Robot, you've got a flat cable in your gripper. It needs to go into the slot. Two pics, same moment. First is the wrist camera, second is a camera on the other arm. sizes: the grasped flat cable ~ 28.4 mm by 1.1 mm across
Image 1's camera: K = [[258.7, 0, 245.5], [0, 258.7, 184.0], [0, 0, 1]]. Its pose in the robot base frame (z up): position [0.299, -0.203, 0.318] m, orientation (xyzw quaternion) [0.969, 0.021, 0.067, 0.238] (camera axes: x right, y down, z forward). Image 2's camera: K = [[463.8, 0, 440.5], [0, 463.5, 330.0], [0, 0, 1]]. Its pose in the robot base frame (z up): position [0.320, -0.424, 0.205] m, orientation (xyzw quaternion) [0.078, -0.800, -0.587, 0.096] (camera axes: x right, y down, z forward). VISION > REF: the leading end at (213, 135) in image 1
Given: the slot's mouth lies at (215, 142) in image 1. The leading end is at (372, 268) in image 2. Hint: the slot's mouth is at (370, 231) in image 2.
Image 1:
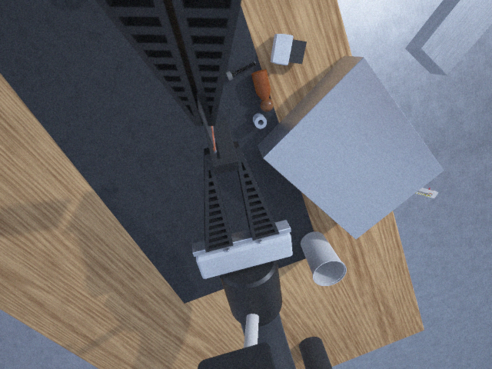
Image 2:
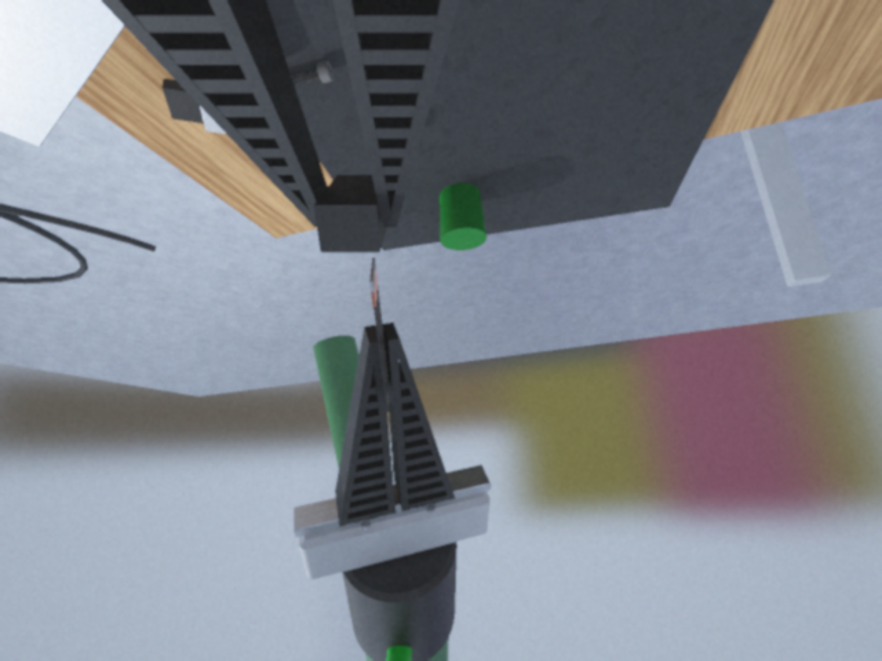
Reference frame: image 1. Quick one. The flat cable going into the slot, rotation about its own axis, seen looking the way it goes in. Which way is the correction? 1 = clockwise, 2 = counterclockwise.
2
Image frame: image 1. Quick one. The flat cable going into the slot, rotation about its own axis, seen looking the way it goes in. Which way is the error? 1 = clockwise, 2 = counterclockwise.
1
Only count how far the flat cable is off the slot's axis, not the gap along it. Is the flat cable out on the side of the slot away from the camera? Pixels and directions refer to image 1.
No
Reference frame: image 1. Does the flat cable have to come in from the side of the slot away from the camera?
No
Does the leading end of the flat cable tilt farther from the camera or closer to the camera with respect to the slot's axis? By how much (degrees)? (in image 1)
5° farther
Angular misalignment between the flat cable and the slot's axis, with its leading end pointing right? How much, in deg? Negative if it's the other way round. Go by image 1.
+3
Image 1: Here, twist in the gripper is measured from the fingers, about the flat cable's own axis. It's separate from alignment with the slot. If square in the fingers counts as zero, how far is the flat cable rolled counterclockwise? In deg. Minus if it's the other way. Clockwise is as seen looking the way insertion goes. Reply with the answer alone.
+10
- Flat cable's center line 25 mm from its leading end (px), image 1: (207, 118)
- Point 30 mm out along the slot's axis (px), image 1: (209, 120)
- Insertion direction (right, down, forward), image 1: [0.01, 0.36, 0.93]
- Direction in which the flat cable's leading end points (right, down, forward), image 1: [0.04, 0.26, 0.97]
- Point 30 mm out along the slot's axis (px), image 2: (376, 302)
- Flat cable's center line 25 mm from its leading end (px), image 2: (379, 327)
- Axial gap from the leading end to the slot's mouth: 14 mm
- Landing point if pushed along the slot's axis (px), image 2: (369, 233)
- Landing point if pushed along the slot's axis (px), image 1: (215, 145)
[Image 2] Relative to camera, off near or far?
Near
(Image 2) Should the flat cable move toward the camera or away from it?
away
